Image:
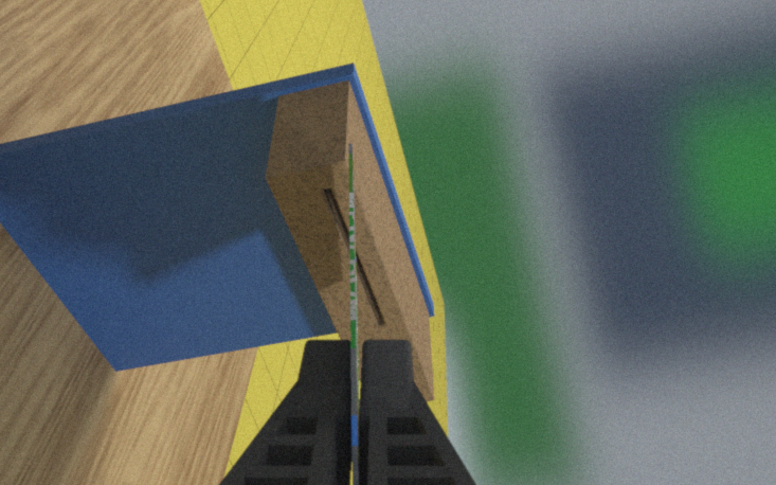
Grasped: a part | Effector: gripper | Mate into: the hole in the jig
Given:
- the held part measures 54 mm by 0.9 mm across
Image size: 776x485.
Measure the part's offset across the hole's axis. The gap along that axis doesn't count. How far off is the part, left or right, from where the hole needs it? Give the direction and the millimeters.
1 mm left
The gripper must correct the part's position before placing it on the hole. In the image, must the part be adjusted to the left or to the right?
To the right
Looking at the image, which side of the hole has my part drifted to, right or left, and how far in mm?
Left, 1 mm
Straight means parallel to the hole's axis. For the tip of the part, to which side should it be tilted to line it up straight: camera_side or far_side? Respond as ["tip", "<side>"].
["tip", "far_side"]
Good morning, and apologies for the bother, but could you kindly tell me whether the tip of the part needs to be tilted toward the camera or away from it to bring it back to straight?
Away
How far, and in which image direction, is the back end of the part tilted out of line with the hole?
2.1° to the right
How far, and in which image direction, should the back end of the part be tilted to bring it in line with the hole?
2.1° to the left
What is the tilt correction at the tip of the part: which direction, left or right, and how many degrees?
Right, 2.1°
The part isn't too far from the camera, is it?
No, it isn't.
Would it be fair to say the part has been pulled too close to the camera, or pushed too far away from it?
pulled
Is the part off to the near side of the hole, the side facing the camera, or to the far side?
near
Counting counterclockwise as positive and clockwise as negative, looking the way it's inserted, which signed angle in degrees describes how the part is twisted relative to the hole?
-14.7°
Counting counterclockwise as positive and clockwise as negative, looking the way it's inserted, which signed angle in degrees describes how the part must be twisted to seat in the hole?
14.7°
